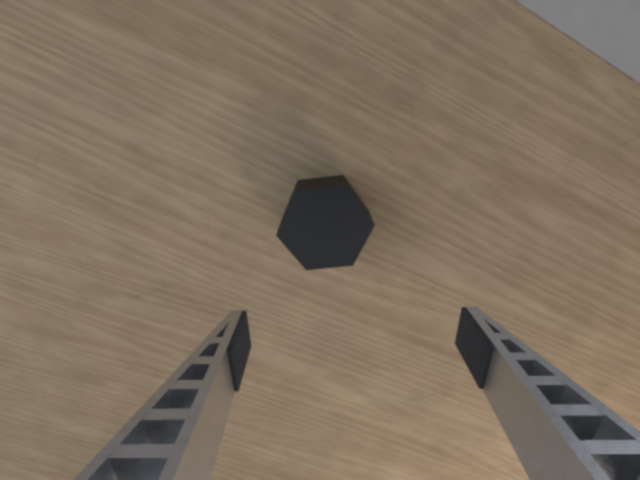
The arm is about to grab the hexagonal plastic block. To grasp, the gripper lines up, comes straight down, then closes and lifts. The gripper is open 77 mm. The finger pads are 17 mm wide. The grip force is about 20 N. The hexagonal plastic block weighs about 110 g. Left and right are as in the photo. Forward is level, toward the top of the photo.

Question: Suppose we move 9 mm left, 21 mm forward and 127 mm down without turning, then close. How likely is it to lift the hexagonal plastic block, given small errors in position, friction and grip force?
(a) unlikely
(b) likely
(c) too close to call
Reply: c
